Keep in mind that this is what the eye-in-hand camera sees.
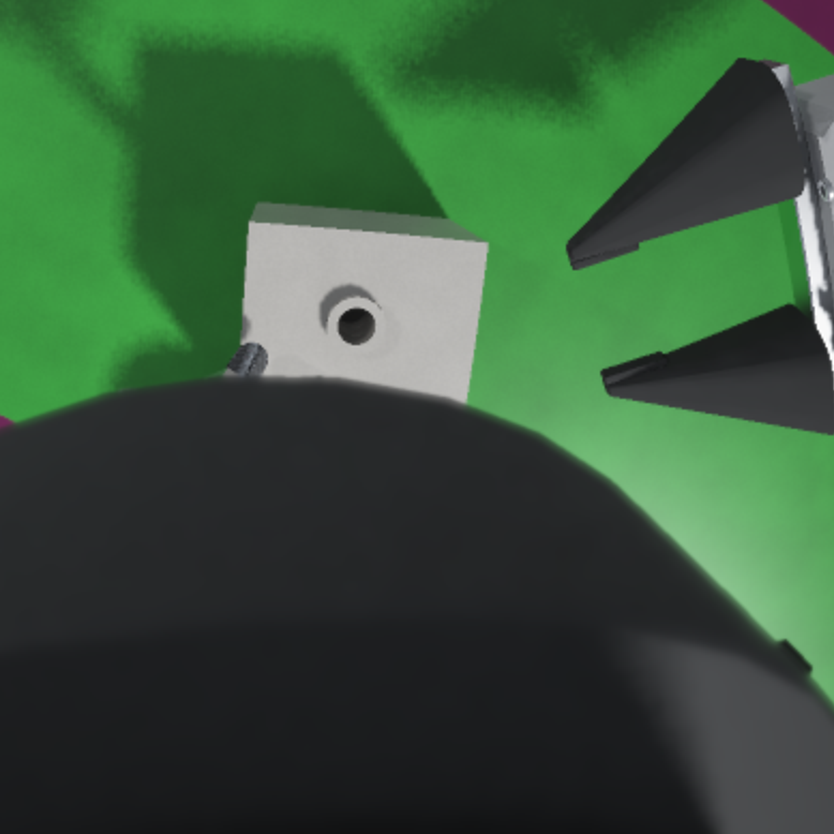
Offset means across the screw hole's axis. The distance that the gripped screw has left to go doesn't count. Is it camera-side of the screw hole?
No.
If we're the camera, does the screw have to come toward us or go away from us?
toward us
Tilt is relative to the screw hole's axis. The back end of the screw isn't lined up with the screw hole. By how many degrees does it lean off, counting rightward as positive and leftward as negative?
-7°
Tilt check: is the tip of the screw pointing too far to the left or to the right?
right
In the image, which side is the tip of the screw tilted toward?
Right
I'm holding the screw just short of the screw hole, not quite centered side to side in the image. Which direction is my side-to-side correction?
Rightward.
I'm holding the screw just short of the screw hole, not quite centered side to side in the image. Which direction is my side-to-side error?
Leftward.
